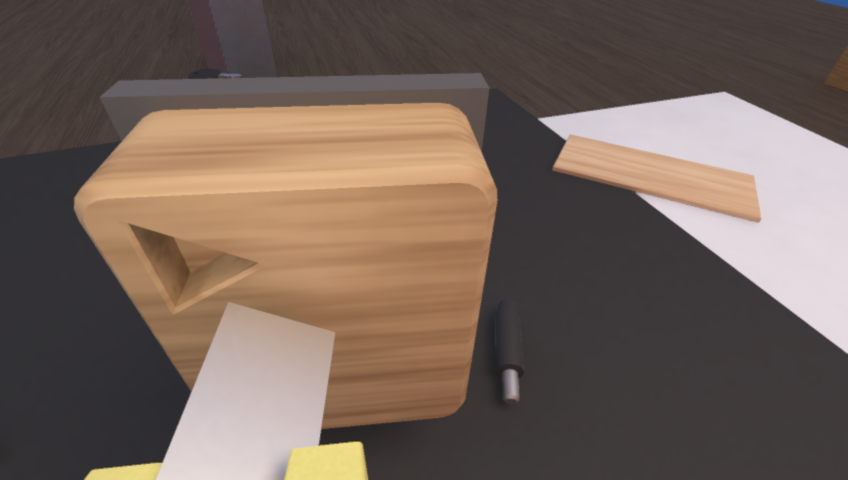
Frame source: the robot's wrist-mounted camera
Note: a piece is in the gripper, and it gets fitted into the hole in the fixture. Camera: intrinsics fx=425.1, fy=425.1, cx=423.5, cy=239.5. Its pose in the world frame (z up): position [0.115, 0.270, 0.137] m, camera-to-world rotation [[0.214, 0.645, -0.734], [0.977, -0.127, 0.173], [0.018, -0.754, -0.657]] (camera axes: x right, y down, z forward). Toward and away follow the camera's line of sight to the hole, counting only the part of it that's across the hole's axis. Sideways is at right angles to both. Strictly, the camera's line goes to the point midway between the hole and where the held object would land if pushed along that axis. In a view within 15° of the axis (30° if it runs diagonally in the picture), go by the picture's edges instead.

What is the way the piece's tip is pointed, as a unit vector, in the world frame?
[-0.98, 0.18, 0.00]
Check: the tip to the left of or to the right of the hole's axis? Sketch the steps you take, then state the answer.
Tip at x=275, y=334, hole at x=188, y=269
Gap along the axis ≈ 5.0 mm
Pushed straight in, it lands at x=279, y=313
Its miss has a component of 99.6 px to the right
Scale that way ≈ 6.0 px/mm
Offset = 99.6 / 6.0 = 16.6 mm
Answer: Right
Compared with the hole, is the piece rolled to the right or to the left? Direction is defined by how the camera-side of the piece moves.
Left
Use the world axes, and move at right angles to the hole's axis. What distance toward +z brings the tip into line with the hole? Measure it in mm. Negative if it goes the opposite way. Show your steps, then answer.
Move to the right ≈ -16.6 mm, along [0.10, 0.90, -0.42]
Move away from the viewer ≈ -6.3 mm, along [-0.05, -0.42, -0.91]
z: -16.6 × -0.42 + -6.3 × -0.91 = 12.7 mm
Answer: 12.7
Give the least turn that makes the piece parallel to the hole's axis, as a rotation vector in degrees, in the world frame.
[0, 0, 4]
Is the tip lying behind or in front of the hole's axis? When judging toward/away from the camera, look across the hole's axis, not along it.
Behind
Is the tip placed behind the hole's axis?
Yes
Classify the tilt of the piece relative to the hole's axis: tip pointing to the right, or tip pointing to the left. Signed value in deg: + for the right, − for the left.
4
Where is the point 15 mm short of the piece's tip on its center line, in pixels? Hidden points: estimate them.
x=253, y=414
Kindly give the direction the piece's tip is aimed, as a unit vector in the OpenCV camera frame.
[-0.03, -0.66, 0.75]
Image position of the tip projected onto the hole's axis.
x=178, y=292
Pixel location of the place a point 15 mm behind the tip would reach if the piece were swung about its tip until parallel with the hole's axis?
x=260, y=414
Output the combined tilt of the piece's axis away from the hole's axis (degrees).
4 deg
